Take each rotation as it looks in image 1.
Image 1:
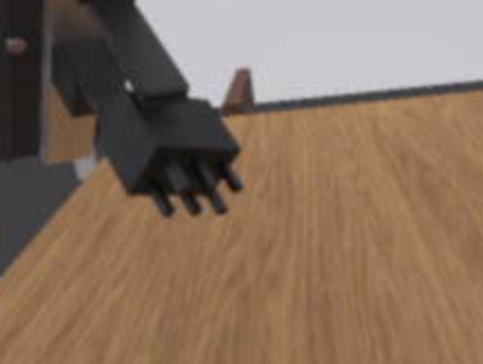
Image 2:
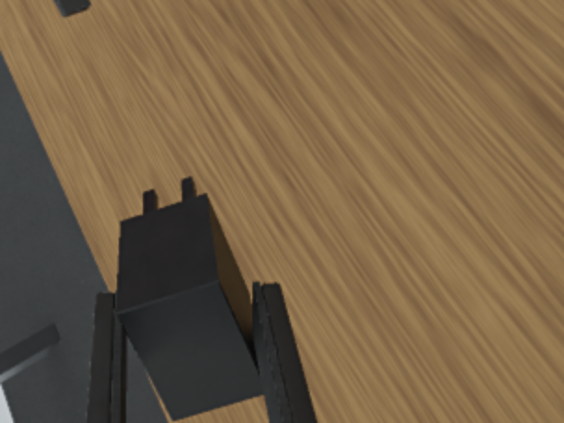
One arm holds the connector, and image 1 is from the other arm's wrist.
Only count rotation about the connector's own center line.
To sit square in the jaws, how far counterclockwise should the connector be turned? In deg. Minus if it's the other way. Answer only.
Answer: 19
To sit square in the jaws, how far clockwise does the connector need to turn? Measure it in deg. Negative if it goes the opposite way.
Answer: -19
